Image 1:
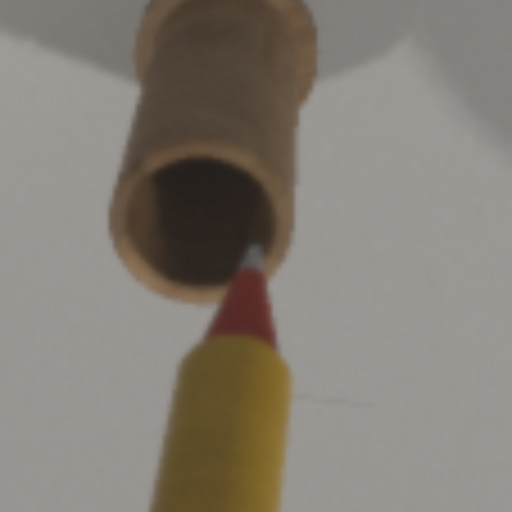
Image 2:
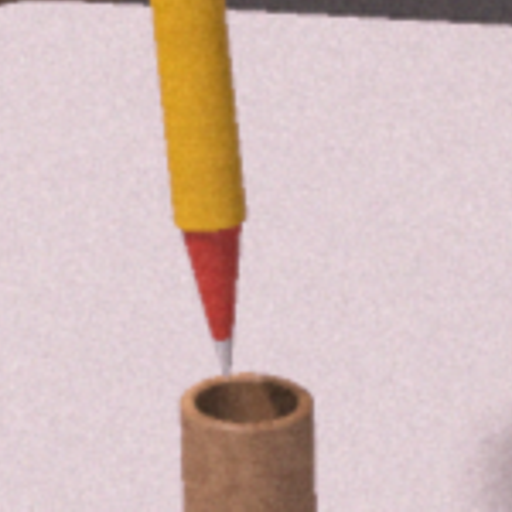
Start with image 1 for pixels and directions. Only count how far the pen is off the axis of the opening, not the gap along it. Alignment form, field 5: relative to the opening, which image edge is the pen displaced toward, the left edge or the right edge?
Right edge
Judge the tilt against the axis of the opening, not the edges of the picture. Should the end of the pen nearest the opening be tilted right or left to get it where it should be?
left
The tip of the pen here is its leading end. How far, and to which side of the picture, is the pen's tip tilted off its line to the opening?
2° to the right
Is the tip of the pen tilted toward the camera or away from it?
toward
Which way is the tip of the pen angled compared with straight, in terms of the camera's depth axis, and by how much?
Toward the camera, 7°
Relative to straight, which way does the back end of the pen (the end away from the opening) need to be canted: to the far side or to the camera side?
Camera side
